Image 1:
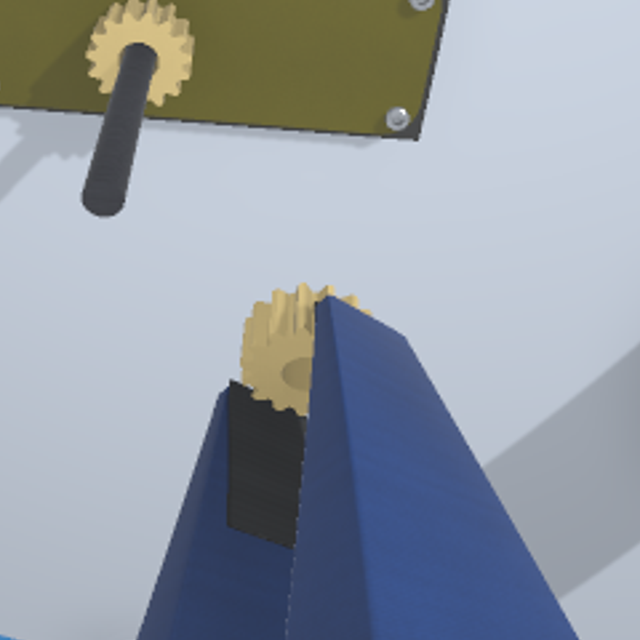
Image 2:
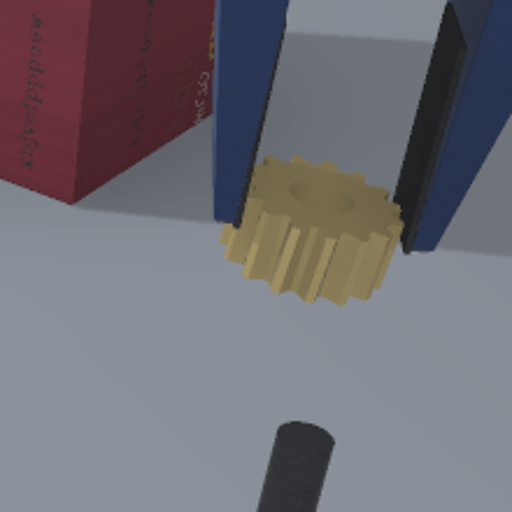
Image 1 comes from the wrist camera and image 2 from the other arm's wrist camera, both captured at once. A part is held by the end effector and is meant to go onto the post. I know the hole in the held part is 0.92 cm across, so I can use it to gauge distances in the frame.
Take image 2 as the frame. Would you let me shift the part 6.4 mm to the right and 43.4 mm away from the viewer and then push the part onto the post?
Not yet. That move goes the wrong way. Swing the part's rear end 4.8° to the left, pivoting on its leading end. Move the part 6.4 mm to the right and 43.4 mm toward the viewer. Then guide it straight on.
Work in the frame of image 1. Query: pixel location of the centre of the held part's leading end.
x=309, y=330
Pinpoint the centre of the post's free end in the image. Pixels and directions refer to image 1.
x=102, y=199
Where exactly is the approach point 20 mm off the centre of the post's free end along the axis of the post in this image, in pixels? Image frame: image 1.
x=83, y=279
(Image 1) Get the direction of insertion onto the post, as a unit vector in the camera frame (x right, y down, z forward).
[0.00, -0.50, 0.86]
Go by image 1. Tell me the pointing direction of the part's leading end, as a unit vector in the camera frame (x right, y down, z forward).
[0.08, -0.53, 0.84]
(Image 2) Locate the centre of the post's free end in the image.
x=305, y=437
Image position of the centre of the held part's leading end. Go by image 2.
x=300, y=259
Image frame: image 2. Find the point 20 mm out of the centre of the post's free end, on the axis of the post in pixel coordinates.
x=342, y=298
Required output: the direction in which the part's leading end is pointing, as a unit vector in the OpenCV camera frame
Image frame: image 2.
[-0.16, 0.81, 0.57]
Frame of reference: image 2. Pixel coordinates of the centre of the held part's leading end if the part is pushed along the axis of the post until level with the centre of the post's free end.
x=295, y=277
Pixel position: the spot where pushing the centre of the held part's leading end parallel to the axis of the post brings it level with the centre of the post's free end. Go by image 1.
x=308, y=319
